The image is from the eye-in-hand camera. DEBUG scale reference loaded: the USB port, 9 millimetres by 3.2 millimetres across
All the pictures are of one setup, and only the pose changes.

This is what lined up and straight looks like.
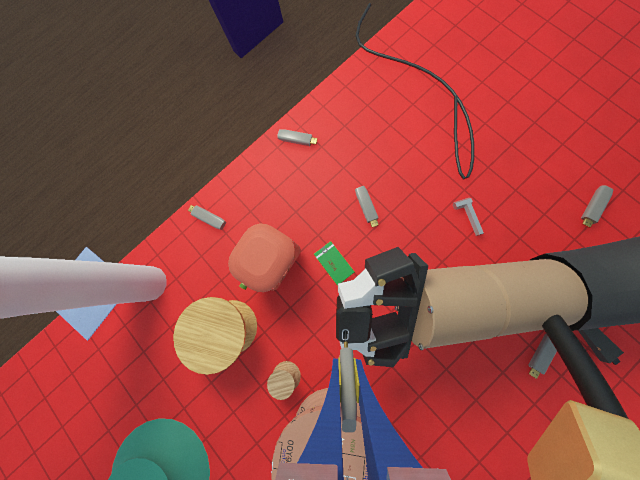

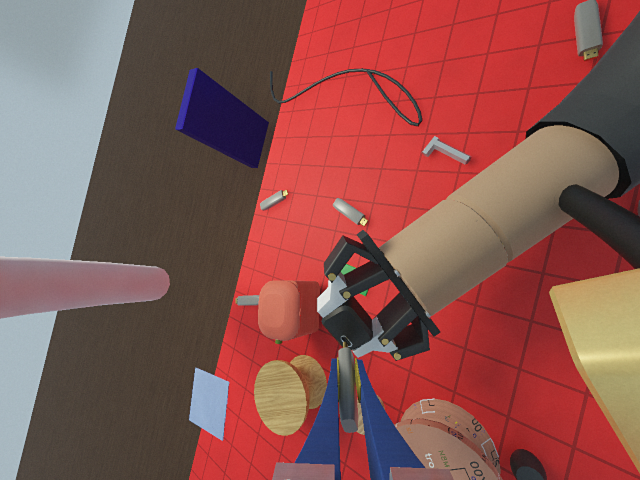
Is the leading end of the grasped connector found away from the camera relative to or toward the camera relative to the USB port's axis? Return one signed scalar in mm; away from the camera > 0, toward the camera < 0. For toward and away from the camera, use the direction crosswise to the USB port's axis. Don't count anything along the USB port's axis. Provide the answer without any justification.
+1.4

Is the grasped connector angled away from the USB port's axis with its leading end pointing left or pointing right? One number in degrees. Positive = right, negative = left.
-6

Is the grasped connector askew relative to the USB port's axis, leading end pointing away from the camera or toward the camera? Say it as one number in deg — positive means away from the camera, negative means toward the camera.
-6

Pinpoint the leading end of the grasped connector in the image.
(345, 345)

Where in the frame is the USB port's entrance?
(346, 341)

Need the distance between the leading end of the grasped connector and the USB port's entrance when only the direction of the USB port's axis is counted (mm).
2.7 mm

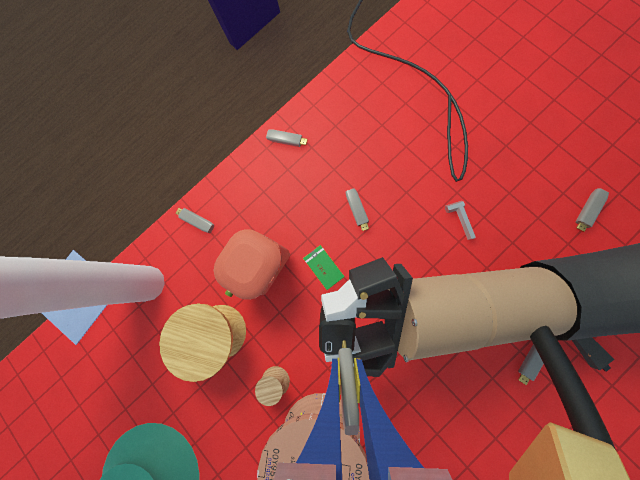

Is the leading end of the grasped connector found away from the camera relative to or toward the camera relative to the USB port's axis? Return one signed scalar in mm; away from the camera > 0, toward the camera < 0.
-6.6

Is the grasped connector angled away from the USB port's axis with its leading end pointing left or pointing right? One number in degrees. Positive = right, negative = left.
-3

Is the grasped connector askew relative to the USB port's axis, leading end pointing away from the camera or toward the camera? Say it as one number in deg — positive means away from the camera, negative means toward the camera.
-5

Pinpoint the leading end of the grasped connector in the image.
(344, 344)

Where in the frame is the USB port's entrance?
(328, 346)

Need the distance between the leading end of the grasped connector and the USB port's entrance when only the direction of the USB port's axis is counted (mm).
3.3 mm

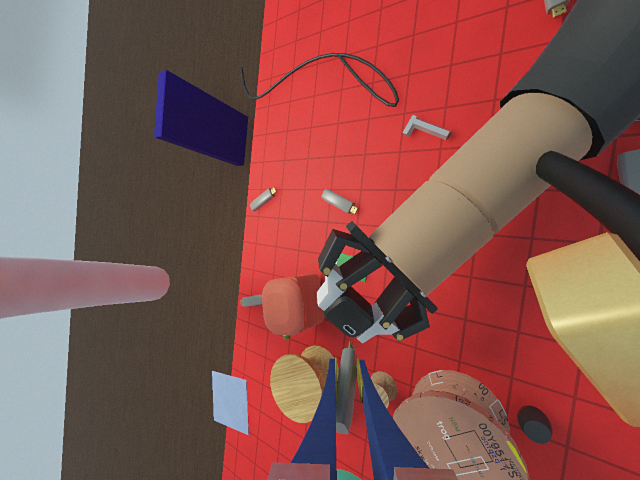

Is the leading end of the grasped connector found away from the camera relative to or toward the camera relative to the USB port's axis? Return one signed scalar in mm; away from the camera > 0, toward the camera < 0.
+1.9

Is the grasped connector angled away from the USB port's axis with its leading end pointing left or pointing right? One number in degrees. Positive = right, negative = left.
+8

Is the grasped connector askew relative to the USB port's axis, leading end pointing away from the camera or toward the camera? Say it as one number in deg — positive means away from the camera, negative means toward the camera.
-7

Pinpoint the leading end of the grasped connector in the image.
(352, 344)

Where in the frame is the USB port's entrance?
(349, 329)

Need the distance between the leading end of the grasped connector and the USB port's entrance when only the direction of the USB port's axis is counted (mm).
11.9 mm

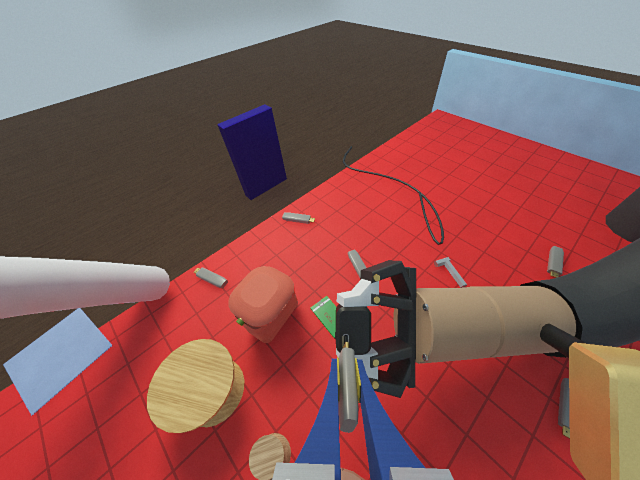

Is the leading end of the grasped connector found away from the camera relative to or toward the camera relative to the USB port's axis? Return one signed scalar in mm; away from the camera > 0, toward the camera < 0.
+1.4

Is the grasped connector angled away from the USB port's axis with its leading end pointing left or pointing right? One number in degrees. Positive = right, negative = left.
+8

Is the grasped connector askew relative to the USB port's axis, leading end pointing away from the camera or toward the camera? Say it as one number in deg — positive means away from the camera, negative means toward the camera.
-28

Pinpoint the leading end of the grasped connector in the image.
(345, 345)

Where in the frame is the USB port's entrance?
(345, 341)

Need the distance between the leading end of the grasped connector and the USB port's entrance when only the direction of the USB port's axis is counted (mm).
4.1 mm

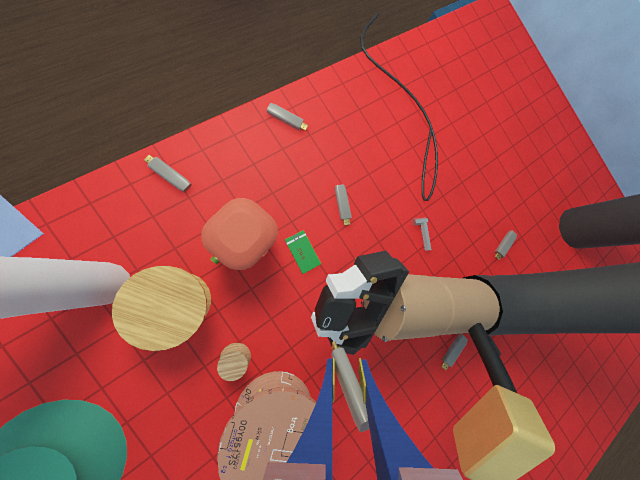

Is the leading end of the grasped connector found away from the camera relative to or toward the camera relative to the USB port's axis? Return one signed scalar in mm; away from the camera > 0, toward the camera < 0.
-4.1

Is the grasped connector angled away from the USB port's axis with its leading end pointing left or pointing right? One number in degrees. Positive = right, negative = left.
-10

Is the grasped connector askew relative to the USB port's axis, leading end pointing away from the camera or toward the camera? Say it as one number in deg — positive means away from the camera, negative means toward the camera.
-5

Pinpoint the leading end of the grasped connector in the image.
(333, 345)

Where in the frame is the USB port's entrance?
(326, 322)

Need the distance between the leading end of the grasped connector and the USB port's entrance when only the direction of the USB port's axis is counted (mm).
23.6 mm

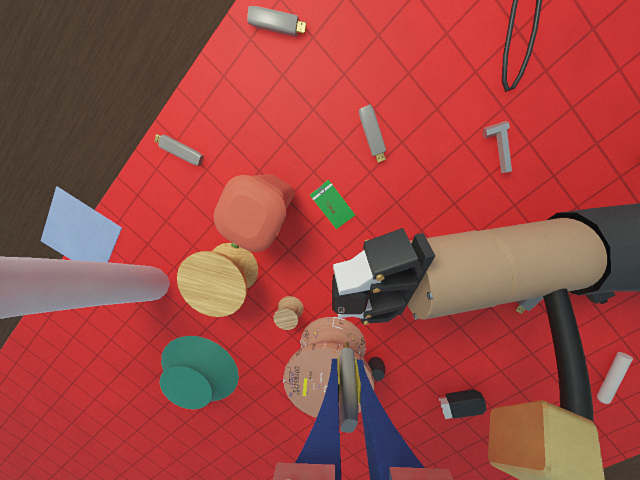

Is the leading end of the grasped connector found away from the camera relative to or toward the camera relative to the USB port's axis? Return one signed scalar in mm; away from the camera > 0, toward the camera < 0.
+4.6

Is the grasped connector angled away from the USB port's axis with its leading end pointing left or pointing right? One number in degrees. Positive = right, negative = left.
-1

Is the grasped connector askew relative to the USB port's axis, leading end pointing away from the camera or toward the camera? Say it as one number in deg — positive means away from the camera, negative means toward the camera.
+26

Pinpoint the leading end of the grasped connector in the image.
(345, 345)

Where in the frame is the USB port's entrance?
(341, 310)

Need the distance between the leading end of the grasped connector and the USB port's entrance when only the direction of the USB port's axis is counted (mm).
22.7 mm
